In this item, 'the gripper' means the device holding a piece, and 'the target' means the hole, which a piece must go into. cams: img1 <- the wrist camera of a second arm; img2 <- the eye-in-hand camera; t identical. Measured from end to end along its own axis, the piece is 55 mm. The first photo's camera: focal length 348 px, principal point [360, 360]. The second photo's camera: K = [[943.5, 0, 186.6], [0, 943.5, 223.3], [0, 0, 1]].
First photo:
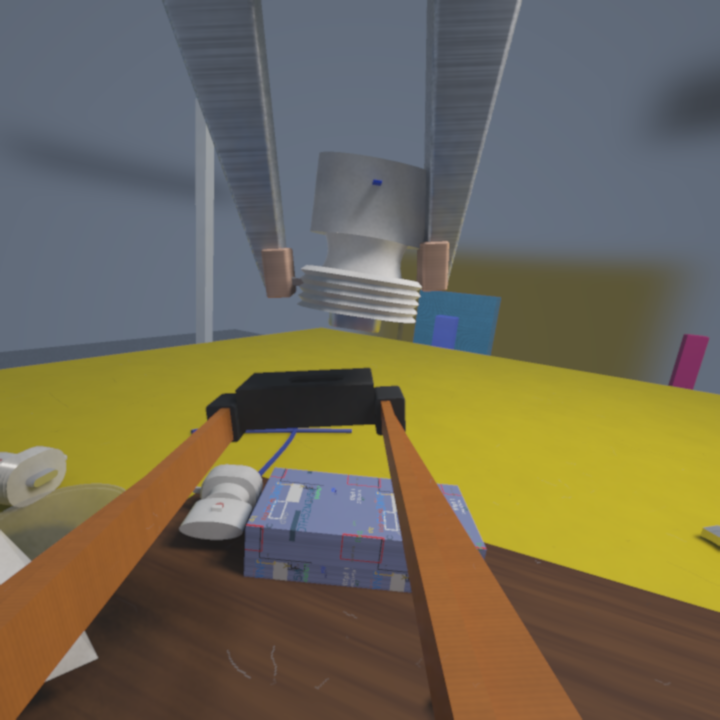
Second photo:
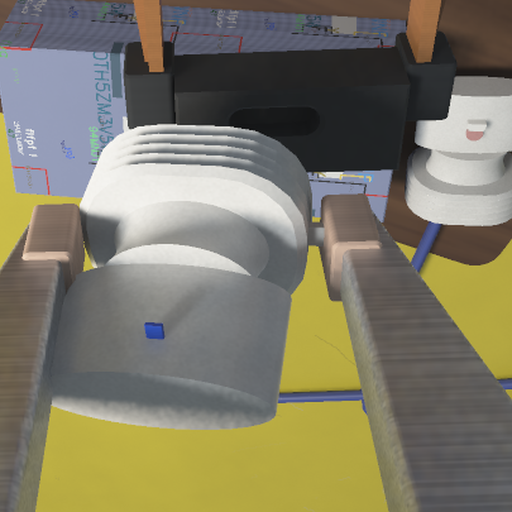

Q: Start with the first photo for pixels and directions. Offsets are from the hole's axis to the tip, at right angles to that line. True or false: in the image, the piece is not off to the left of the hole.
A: True
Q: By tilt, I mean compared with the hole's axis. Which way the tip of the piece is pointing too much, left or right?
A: It points too much to the left.
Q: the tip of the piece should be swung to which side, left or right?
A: right
